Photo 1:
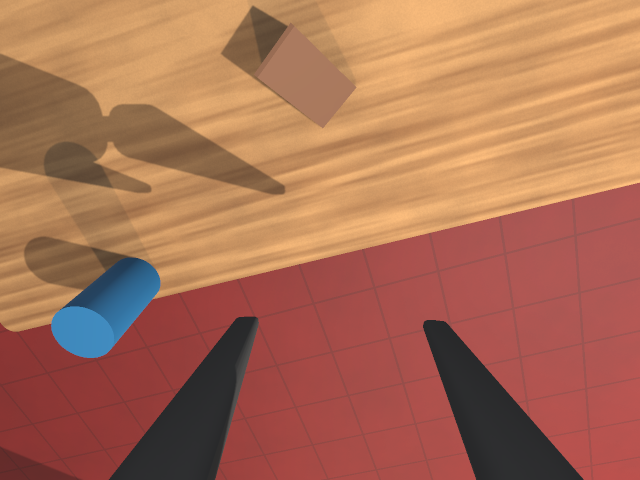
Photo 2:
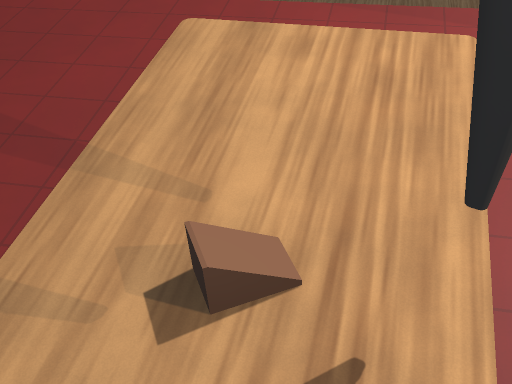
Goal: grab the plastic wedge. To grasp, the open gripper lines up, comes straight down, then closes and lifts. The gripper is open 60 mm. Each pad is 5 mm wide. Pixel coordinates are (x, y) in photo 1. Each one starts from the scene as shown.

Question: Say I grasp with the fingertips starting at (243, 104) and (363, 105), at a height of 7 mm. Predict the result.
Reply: It slips out of the fingers as they lift.

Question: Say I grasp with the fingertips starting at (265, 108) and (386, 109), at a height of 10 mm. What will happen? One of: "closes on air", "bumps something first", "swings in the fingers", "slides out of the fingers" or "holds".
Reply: slides out of the fingers

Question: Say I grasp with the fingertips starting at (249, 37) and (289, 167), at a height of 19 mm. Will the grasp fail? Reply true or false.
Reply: true

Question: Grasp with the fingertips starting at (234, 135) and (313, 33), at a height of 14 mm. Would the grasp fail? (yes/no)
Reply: no
